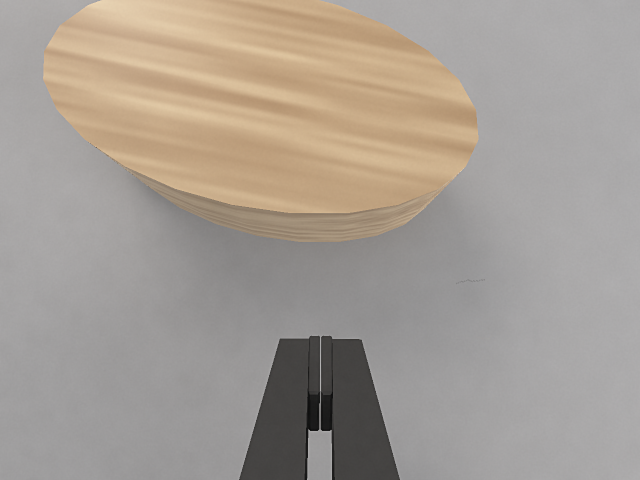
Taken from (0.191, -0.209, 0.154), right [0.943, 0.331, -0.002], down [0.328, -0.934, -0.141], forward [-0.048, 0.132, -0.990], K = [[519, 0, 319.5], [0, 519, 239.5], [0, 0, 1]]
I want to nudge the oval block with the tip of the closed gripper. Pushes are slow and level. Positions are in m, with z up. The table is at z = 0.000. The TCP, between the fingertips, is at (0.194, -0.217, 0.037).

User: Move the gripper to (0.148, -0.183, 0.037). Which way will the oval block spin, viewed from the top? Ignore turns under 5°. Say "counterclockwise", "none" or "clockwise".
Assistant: clockwise

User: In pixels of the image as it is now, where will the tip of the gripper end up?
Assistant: (186, 147)

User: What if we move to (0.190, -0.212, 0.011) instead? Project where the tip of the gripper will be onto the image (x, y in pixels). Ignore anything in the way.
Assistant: (312, 323)

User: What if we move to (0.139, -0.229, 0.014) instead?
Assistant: (113, 319)
